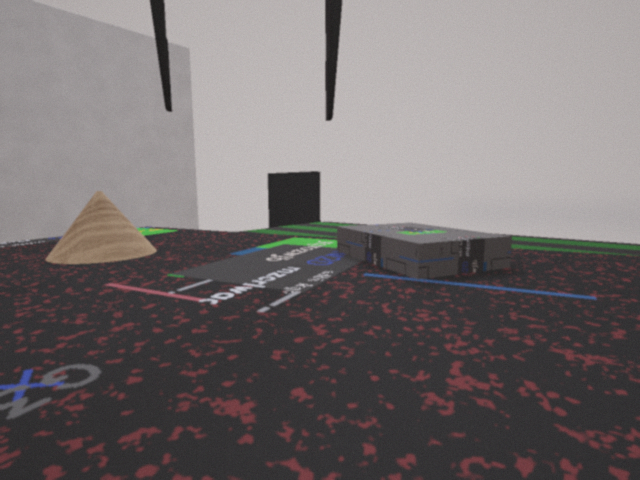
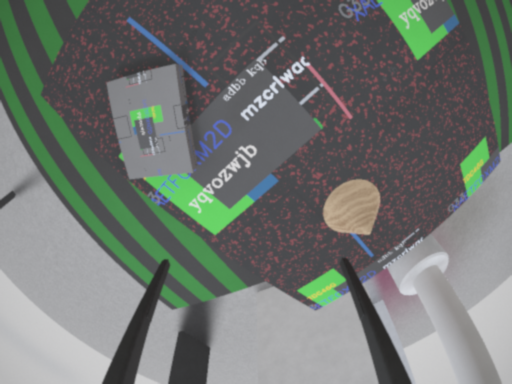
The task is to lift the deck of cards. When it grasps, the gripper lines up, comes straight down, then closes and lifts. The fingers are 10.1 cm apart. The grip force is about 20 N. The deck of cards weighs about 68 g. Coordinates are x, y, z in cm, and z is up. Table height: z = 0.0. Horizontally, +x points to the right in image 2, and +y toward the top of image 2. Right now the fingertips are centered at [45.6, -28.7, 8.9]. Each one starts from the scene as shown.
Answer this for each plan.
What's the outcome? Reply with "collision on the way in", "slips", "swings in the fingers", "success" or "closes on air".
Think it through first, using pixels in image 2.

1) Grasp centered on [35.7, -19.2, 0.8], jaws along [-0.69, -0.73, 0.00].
Open fingertips: [103, 138] and [166, 38]
Their height above the table: 0.8 cm
Way in: clear.
The fingers overlap it by 0.9 cm from their tips.
They meet a corner or a slope.
That's too steep for friction to hold.
Answer: slips

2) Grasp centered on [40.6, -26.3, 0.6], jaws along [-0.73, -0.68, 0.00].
Open fingertips: [162, 203] and [237, 126]
Their height above the table: 0.6 cm
Way in: clear.
The fingers overlap it by 1.1 cm from their tips.
They meet a corner or a slope.
That's too steep for friction to hold.
Answer: slips

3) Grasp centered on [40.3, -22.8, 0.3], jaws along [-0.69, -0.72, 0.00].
Open fingertips: [155, 170] and [229, 79]
Their height above the table: 0.3 cm
Way in: a finger hits the deck of cards at [149, 177].
Answer: collision on the way in
